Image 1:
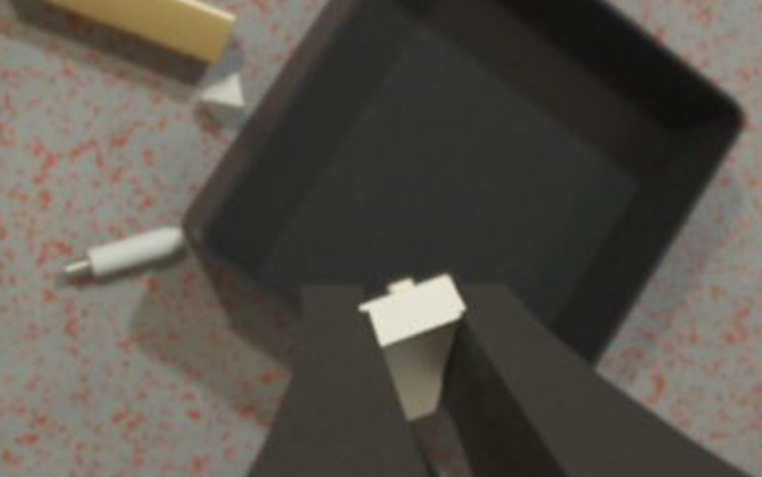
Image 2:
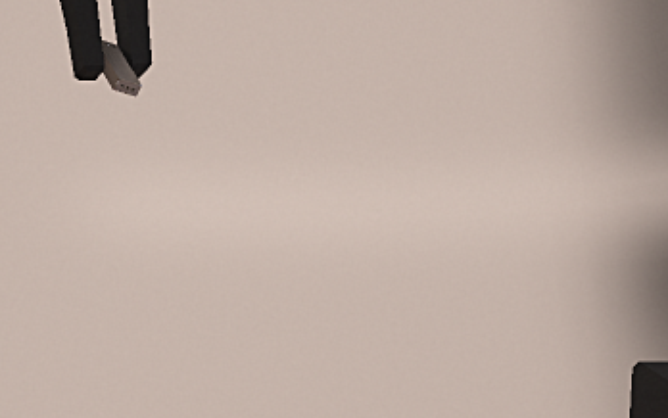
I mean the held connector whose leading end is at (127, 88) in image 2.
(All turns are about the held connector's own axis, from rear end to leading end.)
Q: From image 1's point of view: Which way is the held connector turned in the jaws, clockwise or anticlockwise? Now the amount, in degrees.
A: 21° anticlockwise
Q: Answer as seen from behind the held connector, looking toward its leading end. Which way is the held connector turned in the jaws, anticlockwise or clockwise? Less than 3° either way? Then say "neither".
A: anticlockwise
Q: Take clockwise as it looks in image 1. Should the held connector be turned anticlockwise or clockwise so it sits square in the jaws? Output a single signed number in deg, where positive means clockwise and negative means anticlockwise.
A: 21
